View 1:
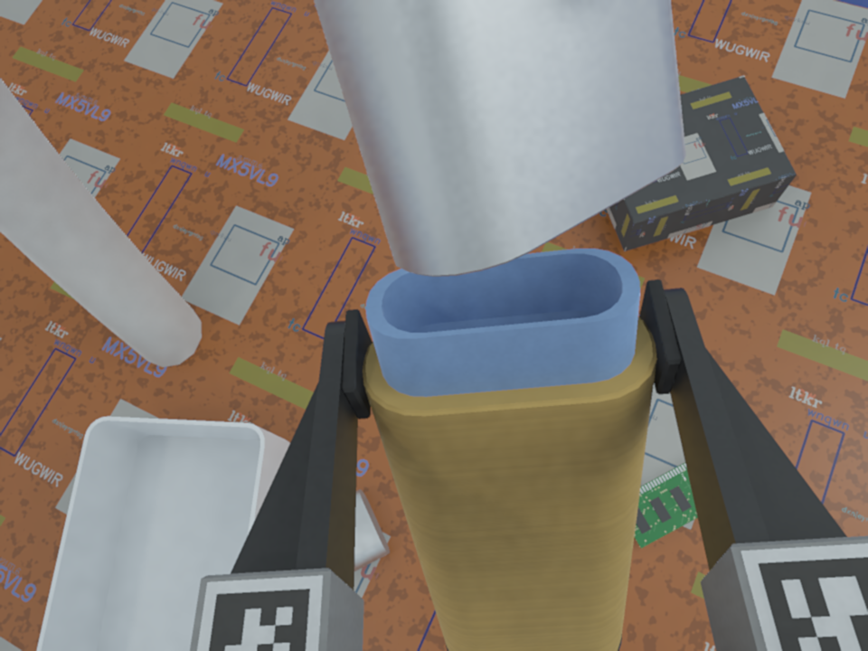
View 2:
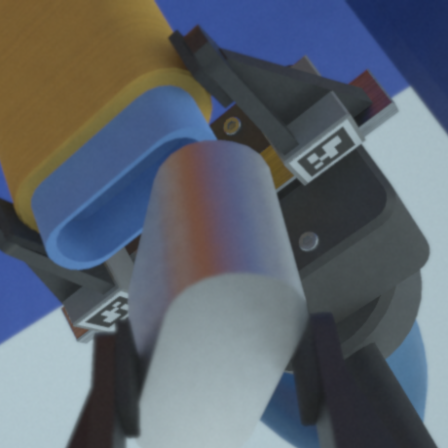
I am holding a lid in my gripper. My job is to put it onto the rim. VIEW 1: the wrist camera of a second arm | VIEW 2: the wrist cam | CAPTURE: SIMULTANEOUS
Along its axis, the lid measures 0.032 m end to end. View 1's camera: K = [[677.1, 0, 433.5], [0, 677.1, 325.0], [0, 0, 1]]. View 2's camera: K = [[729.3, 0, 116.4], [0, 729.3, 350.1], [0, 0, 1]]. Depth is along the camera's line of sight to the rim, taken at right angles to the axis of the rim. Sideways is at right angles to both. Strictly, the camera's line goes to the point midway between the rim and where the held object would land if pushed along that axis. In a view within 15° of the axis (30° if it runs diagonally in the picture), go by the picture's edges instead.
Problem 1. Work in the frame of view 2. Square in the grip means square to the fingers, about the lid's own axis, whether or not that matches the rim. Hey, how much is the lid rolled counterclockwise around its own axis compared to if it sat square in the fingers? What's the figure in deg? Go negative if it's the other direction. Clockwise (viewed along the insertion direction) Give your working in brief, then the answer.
Across its leading end, its midline runs from (140, 239) to (247, 251)
Square in the fingers, that would run from (139, 252) to (249, 238)
So it's rolled about 18° clockwise
Answer: -18
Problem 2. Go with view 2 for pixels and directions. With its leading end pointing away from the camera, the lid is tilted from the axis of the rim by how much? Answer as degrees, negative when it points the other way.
+14
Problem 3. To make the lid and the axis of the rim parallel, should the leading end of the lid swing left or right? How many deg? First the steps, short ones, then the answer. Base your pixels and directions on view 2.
Leading end at (194, 245)
30 mm back along its center line: (211, 372)
If it were straight, that would be at (261, 382)
The difference has a component of 41.7 px left
At about 6.56 px/mm, that's 41.7 / 6.56 = 6.4 mm
Its rear end leans asin(6.4 / 30) = 12° that way, so its leading end points right
Answer: Left, 12 degrees
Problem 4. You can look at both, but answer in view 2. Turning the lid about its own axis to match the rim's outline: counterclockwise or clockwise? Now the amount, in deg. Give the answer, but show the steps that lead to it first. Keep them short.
Across its leading end, its midline runs from (140, 239) to (247, 251)
Matched to the rim, that would run from (160, 211) to (224, 276)
So it's rolled about 41° counterclockwise
Answer: Clockwise, 41 degrees
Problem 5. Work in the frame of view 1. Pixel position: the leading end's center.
(545, 204)
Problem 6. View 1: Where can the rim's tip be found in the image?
(499, 291)
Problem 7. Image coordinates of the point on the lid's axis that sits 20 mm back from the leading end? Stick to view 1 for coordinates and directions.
(512, 37)
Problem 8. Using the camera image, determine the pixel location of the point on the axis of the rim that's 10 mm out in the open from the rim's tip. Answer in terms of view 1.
(494, 235)
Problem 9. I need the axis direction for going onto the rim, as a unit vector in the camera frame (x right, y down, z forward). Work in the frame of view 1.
[0.14, 0.72, 0.68]
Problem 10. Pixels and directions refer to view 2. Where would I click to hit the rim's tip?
(131, 204)
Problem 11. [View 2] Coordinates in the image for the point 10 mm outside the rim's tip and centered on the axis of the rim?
(148, 241)
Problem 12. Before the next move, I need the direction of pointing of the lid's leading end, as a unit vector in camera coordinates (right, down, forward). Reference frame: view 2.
[-0.02, -0.74, 0.68]
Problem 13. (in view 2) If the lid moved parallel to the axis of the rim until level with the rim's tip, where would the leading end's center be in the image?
(165, 186)
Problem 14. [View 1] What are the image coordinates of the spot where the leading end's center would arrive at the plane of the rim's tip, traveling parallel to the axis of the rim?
(547, 296)
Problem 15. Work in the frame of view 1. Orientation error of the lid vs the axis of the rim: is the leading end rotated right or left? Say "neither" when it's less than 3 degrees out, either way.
Right
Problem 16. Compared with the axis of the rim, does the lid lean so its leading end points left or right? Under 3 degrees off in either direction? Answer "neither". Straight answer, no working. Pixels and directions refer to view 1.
Right
